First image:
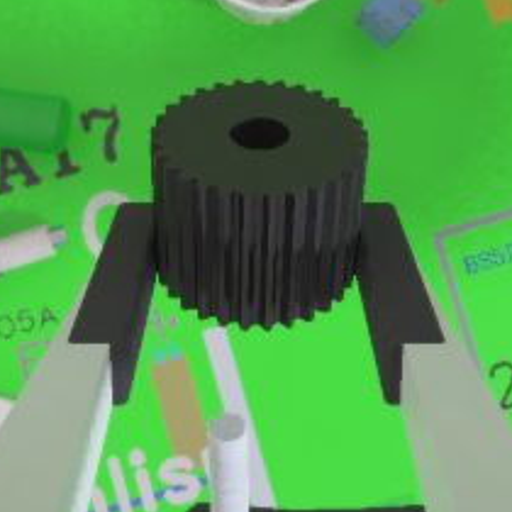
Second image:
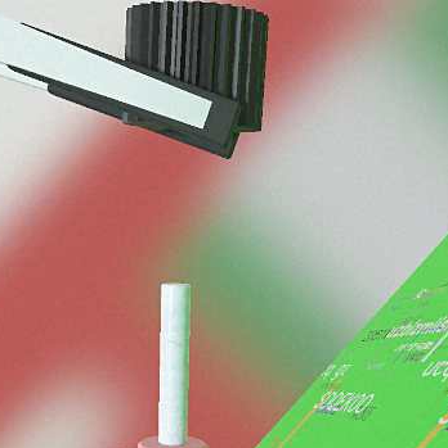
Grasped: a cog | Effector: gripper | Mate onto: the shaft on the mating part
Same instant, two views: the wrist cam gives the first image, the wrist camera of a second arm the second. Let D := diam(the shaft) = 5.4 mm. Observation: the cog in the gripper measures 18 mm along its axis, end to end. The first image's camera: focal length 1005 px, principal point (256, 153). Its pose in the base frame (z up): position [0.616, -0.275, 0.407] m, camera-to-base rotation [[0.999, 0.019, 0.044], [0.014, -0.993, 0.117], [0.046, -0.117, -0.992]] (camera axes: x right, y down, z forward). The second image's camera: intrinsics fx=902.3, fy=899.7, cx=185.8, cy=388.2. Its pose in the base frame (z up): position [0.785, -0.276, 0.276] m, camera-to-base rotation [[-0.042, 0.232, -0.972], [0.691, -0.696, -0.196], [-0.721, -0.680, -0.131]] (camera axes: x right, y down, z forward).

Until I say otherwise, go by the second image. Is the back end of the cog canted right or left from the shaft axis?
right

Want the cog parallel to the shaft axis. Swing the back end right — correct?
no

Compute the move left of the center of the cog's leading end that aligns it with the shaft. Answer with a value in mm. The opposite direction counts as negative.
2

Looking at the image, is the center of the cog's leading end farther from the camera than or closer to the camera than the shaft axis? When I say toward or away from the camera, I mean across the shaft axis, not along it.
closer

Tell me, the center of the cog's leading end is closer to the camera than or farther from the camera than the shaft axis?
closer
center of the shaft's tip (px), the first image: (227, 426)
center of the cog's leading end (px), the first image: (255, 260)
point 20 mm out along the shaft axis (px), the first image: (224, 321)
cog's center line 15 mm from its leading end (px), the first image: (258, 158)
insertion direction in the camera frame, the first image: [0.00, 0.81, 0.59]
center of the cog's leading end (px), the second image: (191, 127)
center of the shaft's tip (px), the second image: (176, 284)
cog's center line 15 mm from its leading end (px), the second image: (196, 36)
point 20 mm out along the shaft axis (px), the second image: (178, 173)
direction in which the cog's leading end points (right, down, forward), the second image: [-0.05, 0.97, 0.22]
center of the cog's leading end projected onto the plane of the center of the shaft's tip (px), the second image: (188, 286)
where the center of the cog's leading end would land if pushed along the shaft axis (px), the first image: (255, 412)

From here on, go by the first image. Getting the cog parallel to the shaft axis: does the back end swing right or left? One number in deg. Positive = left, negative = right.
1
